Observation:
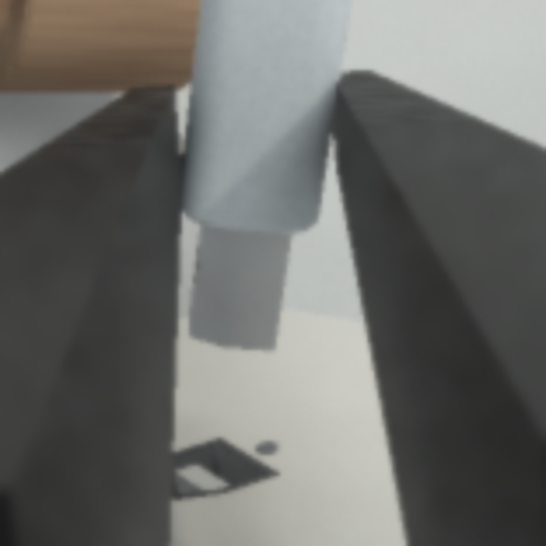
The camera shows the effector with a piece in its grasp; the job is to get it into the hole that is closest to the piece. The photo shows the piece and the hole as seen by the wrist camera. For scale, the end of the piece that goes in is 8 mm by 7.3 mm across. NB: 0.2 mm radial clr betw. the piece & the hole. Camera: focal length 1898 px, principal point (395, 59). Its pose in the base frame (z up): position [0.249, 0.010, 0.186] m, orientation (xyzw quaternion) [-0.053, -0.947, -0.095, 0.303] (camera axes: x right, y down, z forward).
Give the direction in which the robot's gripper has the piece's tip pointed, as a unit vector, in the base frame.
[0.05, 0.97, -0.25]
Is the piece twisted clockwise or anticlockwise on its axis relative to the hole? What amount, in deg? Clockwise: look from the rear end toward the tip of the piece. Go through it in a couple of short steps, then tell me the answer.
Across its tip, its midline runs from (189, 321) to (273, 328)
Matched to the hole, that would run from (194, 333) to (267, 317)
So it's rolled about 31° clockwise
Answer: 31° clockwise
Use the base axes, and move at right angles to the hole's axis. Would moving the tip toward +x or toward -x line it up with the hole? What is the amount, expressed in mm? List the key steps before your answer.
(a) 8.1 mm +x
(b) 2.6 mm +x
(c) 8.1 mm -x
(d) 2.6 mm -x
Move to the right ≈ -3.3 mm, along [-0.87, 0.00, 0.48]
Move further from the camera ≈ 0.5 mm, along [-0.48, 0.00, -0.87]
x: -3.3 × -0.87 + 0.5 × -0.48 = 2.6 mm
Answer: b
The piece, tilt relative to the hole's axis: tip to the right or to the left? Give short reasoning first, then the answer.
Tip at (231, 325)
20 mm back along its center line: (259, 114)
If it were straight, that would be at (216, 98)
The difference has a component of 40.9 px to the right
At about 12.12 px/mm, that's 40.9 / 12.12 = 3.4 mm
Its rear end leans asin(3.4 / 20) = 10° that way, so its tip points to the left
Answer: left
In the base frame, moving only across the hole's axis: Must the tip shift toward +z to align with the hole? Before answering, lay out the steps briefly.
Move to the right ≈ -3.3 mm, along [-0.87, 0.00, 0.48]
Move further from the camera ≈ 0.5 mm, along [-0.48, 0.00, -0.87]
z: -3.3 × 0.48 + 0.5 × -0.87 = -2.0 mm
Answer: no
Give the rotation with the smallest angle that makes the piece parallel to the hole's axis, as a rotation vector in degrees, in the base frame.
[15, 0, 3]
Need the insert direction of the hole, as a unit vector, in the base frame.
[0.00, 1.00, 0.00]
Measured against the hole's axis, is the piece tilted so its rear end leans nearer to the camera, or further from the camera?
nearer
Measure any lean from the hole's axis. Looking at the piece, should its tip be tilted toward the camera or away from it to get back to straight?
toward
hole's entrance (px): (203, 471)
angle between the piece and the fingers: 78°
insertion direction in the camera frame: [0.04, 0.98, 0.21]
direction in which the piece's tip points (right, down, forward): [-0.15, 0.91, 0.38]
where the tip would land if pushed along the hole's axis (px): (241, 470)
